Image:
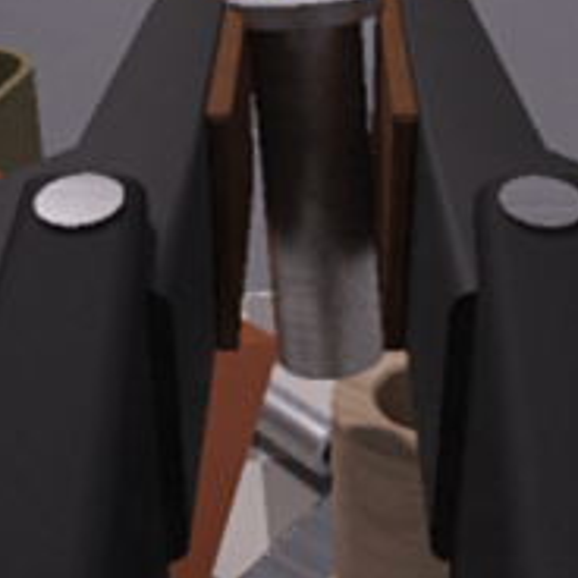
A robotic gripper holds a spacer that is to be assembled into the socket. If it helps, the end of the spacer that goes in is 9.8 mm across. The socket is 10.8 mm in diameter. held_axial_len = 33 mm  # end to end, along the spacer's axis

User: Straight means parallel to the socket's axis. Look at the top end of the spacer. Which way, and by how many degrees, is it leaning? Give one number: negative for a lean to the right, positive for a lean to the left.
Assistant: +3°
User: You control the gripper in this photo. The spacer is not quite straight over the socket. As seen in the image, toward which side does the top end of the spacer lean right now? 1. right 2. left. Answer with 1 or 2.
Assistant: 2
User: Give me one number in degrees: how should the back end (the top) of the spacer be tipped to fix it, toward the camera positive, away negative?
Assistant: +6°
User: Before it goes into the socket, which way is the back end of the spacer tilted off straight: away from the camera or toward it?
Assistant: The back end is tilted 6° away from the camera.
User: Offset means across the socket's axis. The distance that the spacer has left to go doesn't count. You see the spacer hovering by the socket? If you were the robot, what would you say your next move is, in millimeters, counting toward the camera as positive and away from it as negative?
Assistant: -6.6 mm
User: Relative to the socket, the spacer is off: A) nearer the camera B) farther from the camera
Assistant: A
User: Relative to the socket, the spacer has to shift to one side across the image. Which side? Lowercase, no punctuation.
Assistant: right
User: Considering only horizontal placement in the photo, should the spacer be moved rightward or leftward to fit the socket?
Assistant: It should be moved rightward.
